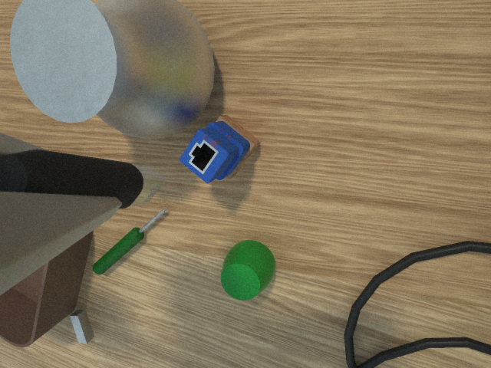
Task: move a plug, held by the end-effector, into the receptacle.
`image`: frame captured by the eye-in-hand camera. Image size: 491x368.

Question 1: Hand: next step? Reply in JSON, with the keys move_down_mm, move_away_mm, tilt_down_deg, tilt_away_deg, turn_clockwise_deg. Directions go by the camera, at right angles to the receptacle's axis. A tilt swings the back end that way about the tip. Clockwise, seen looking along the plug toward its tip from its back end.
{"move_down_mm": -2.3, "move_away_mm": 1.9, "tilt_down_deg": 13, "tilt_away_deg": 9, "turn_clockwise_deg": 0}
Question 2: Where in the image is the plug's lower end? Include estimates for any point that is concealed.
[150, 186]
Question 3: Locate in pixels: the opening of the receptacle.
[203, 157]
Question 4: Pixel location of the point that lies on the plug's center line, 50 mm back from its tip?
[16, 182]
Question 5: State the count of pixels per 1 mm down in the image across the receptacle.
2.1
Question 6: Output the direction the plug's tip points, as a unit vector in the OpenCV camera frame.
[0.22, 0.00, 0.97]
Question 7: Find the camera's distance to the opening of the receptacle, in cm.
16.2 cm
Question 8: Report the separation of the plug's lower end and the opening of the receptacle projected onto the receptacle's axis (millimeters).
50.3 mm
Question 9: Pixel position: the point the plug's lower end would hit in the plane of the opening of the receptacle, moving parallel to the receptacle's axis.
[208, 160]
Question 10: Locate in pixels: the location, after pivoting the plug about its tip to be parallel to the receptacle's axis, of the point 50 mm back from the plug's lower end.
[12, 248]
